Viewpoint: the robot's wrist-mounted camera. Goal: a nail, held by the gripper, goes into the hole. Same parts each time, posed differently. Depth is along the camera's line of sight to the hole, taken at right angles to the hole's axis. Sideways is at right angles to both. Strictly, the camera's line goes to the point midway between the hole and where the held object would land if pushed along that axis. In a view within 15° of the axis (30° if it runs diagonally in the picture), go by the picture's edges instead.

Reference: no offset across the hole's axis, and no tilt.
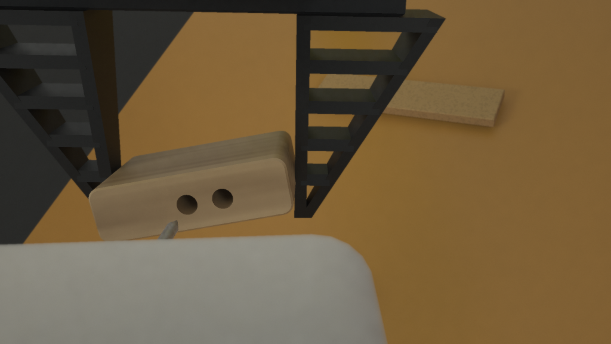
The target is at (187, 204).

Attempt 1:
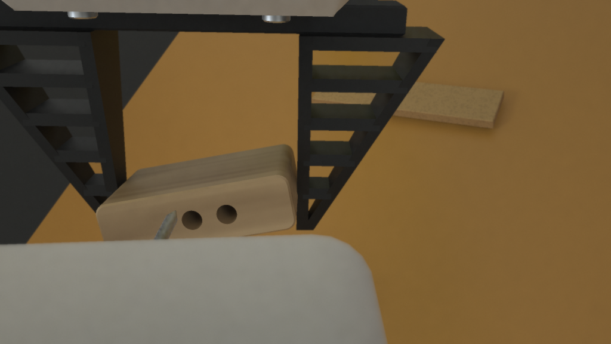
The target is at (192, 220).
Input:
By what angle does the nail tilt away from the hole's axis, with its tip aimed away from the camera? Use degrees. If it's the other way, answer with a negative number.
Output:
-4
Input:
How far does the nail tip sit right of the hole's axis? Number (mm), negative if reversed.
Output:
-3.7
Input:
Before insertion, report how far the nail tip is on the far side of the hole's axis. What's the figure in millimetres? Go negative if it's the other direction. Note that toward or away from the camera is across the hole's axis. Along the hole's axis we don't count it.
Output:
-5.1
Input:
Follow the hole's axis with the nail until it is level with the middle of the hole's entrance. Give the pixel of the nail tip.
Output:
(187, 192)

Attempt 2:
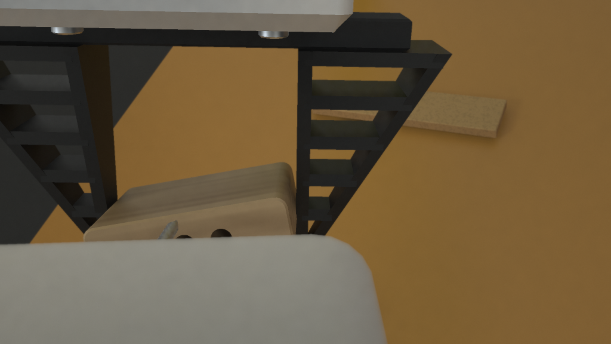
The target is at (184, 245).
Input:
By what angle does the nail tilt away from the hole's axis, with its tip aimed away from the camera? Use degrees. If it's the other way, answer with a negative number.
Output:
0
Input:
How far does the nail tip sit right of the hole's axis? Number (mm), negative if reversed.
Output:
-3.7
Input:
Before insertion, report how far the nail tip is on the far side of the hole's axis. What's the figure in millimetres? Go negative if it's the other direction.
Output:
-5.4
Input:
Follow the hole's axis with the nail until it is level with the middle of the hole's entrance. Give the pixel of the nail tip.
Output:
(180, 214)

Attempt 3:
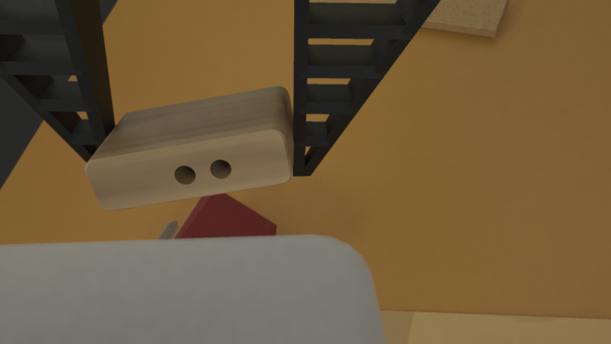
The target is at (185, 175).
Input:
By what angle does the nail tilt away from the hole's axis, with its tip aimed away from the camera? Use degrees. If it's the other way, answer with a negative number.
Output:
10
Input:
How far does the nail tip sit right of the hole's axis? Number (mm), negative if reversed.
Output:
1.8
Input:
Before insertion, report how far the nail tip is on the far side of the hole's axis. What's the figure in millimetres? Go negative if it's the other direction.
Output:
3.8
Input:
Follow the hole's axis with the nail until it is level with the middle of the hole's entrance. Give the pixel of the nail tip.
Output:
(187, 192)

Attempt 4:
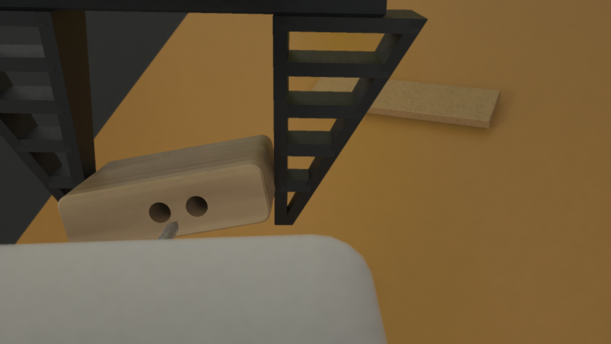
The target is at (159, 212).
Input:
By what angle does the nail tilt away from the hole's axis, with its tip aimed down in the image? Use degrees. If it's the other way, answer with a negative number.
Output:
0
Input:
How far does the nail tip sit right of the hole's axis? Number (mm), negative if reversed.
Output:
4.4
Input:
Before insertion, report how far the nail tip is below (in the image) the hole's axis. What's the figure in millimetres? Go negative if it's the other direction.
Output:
0.1
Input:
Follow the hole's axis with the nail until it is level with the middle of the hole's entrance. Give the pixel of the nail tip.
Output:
(182, 213)
